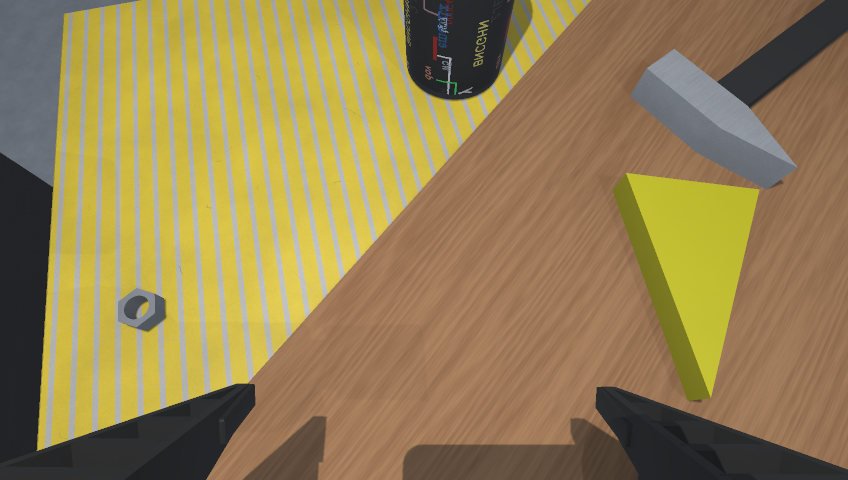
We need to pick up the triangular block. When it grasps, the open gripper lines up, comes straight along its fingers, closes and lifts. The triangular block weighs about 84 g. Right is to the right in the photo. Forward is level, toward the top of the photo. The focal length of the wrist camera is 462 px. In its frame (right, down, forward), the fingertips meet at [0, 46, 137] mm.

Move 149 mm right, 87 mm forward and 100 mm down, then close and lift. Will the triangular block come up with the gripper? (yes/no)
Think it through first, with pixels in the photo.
Open fingertips: [597, 247] and [775, 248]
Their height above the table: 7 mm
Way in: clear.
The fingers overlap it by 18 mm from their tips.
Width at the pads: 53 mm
Once gripped, the pads press on it about 15° from head-on.
Weight: about 84 g
Center of mass: [687, 251]
The pads can hold that.
Answer: yes

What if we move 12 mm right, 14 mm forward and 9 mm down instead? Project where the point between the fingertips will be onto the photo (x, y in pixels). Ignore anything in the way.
[462, 352]

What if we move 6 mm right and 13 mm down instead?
[443, 398]
